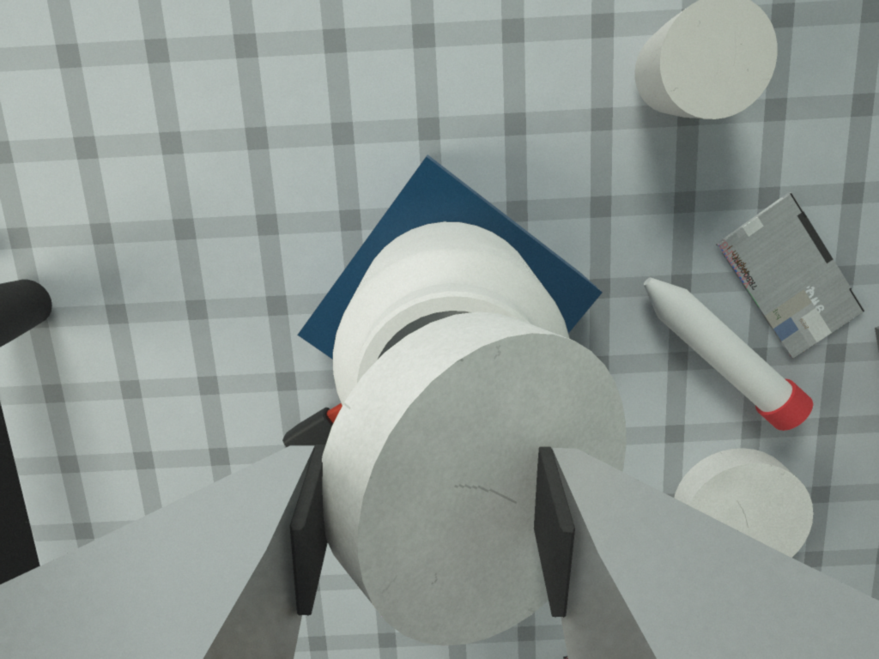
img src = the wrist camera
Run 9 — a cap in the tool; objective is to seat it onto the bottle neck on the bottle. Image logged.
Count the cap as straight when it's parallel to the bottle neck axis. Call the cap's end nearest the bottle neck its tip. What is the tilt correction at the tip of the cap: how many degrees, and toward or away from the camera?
4° away from the camera

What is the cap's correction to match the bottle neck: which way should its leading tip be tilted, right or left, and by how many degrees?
Right, 32 degrees

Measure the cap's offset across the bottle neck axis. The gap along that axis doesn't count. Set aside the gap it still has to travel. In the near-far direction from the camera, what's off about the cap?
It's too near the camera.

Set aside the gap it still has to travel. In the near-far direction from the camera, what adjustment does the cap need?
Move it farther from the camera.
